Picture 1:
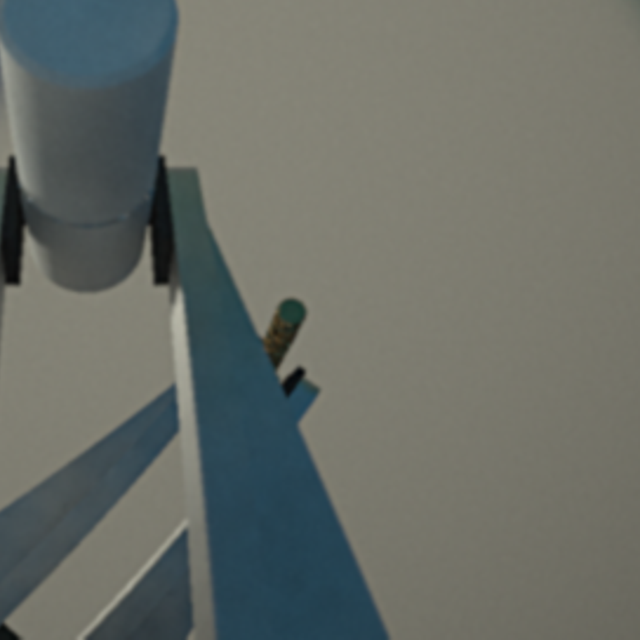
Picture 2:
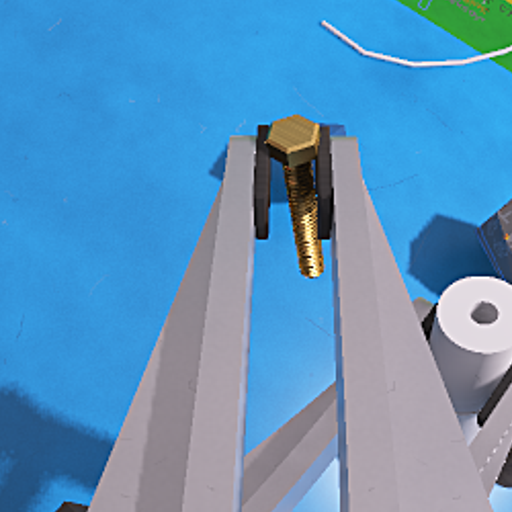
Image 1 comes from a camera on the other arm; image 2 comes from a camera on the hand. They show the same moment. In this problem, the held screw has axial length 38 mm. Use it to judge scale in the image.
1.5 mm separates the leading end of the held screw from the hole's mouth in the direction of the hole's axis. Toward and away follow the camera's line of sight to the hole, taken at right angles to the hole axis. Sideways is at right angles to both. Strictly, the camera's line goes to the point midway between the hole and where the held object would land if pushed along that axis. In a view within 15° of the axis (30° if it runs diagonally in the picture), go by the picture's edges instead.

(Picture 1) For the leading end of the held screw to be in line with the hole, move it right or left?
left

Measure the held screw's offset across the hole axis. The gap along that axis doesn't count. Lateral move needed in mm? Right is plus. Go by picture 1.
-34.4 mm

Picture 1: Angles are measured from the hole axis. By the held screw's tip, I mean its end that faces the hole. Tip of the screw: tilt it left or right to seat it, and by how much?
Right by 3°

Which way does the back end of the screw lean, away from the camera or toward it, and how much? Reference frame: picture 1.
Toward the camera, 5 degrees.

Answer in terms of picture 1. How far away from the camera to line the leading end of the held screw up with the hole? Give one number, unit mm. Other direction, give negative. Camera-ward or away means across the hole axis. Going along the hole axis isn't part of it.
0.8

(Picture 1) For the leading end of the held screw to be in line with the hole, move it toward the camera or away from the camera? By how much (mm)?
away, 0.8 mm

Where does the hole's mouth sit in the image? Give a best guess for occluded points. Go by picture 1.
(87, 239)

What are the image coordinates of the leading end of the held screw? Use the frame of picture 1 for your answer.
(292, 311)

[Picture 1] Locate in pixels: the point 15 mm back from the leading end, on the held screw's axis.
(275, 345)

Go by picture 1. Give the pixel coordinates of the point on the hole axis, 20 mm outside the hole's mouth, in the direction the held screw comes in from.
(87, 282)

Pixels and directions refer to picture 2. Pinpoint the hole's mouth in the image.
(484, 313)

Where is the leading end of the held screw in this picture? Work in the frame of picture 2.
(312, 268)

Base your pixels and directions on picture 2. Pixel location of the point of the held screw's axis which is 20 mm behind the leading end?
(302, 203)

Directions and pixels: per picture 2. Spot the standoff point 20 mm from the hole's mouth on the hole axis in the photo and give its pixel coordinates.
(504, 246)

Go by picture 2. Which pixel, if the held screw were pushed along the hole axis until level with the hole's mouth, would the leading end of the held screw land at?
(312, 273)

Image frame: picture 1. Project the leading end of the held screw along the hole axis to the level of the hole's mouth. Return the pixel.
(294, 307)

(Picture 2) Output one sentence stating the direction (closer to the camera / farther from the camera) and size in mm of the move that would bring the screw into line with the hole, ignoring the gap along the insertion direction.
Move it 4.3 mm closer to the camera.

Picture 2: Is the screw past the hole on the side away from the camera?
Yes

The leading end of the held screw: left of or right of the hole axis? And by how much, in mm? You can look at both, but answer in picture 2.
left, 34.2 mm
